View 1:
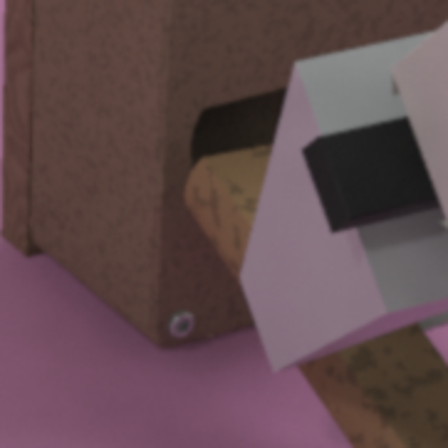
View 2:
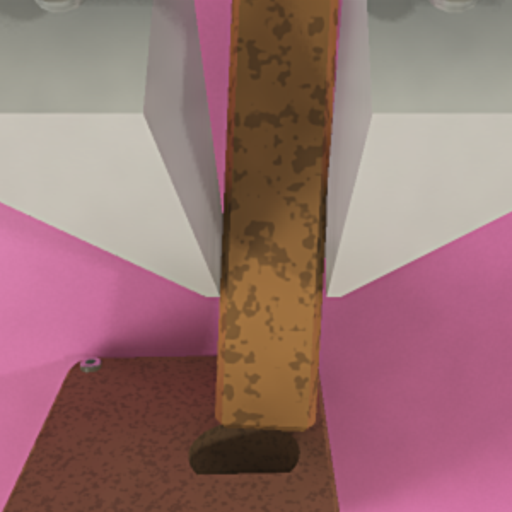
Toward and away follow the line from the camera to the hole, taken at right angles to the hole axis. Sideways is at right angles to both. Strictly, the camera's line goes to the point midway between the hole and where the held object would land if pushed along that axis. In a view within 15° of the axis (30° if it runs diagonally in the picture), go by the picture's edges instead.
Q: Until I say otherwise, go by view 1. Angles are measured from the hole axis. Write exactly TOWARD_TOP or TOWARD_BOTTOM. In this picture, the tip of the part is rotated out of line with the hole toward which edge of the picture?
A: TOWARD_TOP
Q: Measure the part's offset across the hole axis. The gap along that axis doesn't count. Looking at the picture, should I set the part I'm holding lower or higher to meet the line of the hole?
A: higher
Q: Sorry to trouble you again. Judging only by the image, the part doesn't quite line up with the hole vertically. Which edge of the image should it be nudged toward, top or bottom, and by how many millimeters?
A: Top, 6 mm
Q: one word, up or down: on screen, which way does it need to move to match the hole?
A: up
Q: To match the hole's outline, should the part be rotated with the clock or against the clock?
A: against
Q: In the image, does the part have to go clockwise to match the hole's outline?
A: No.
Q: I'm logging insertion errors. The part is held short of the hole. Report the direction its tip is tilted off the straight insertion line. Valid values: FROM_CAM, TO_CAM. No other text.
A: TO_CAM
